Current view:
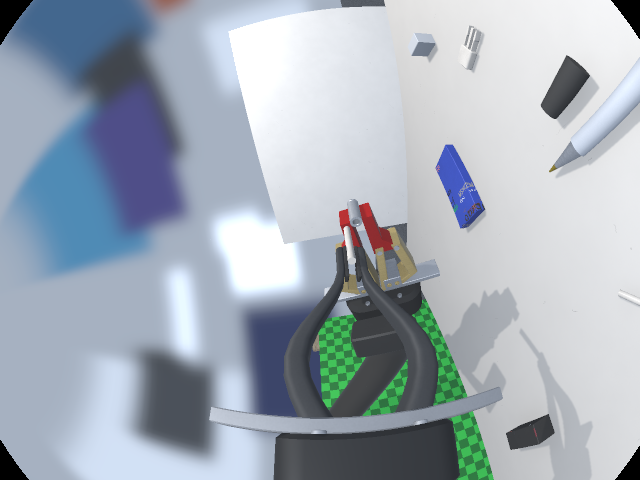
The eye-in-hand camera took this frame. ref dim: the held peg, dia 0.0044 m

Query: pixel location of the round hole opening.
[356, 222]
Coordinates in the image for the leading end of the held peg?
[346, 229]
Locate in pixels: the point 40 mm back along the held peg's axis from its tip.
[351, 256]
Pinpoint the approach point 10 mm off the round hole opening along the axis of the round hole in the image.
[357, 230]
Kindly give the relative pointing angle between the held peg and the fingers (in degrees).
17 degrees
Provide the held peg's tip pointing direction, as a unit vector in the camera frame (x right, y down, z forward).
[0.03, -0.42, 0.91]
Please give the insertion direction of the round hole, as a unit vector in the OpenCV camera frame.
[0.00, -0.66, 0.76]
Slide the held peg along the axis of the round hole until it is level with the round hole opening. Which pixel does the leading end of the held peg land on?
[345, 222]
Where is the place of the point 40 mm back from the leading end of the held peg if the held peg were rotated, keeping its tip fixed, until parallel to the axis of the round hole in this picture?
[352, 272]
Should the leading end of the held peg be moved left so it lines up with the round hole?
no
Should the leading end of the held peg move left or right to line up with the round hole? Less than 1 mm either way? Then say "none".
right
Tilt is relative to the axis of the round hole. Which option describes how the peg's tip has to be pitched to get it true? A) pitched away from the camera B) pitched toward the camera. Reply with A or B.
B
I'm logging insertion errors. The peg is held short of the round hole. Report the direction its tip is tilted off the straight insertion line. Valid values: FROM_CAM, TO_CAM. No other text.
FROM_CAM
